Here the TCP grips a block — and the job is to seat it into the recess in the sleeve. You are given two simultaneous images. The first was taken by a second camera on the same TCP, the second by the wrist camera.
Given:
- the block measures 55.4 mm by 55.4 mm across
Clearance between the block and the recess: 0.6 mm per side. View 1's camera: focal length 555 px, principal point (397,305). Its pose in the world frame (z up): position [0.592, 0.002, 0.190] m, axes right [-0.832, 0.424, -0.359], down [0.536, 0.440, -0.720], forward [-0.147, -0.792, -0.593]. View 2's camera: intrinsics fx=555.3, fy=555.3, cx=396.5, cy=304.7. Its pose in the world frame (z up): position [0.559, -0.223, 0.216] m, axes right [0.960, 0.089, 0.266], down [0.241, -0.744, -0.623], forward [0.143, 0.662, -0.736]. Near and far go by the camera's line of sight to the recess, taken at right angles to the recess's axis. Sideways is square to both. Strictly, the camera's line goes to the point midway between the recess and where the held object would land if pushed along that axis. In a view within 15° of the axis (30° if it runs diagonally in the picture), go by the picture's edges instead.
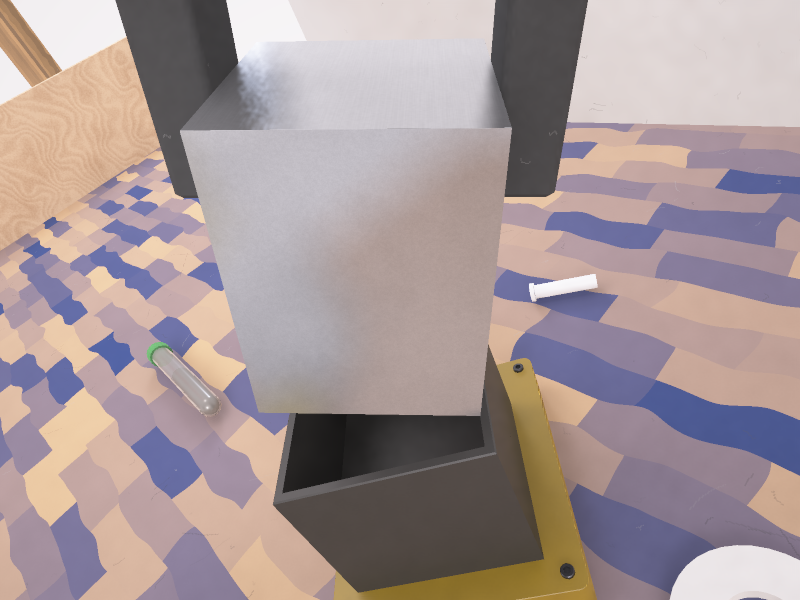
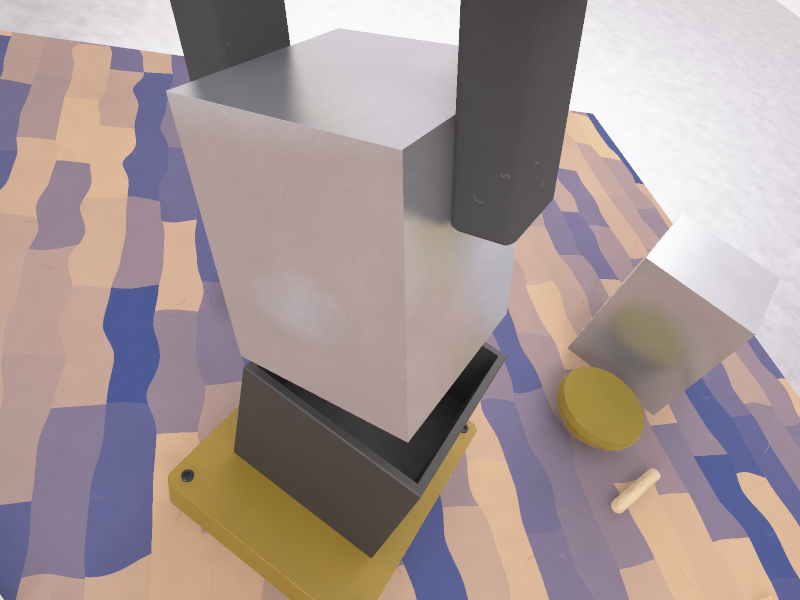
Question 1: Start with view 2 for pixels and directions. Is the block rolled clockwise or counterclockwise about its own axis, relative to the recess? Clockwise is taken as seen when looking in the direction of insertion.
clockwise

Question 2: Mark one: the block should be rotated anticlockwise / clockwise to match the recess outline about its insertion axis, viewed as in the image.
anticlockwise

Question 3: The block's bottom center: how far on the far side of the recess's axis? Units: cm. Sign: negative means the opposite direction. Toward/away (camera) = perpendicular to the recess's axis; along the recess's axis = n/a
-0.4

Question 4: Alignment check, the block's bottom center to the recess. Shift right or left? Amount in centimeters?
right, 0.6 cm

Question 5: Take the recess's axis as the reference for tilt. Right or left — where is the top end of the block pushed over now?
It is pushed over to the left.

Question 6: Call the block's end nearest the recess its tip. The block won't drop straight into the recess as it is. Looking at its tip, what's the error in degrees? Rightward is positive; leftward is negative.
+19°

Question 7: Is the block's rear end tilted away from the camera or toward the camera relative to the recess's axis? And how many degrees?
away, 5 degrees
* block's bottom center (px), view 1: (376,338)
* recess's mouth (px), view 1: (380,389)
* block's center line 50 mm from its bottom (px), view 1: (365,179)
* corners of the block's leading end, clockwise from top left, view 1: (297,280), (467,281), (480,416), (258,412)
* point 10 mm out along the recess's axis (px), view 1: (367,367)
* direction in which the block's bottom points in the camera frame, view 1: [0.02, 0.77, 0.63]
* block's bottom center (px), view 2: (378,334)
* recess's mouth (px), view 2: (387,360)
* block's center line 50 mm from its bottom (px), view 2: (368,175)
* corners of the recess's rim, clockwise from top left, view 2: (256,366), (363,266), (498,356), (417,483)
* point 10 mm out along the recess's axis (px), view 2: (395,342)
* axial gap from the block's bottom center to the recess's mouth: 1.5 cm
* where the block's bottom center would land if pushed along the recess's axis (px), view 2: (366,362)
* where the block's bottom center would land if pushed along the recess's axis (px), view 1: (395,372)

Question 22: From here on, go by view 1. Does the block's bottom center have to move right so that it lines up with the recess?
no

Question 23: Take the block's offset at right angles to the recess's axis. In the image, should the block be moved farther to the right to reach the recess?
No

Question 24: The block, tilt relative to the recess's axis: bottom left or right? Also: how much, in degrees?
left, 18 degrees

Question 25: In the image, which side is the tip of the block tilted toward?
Left
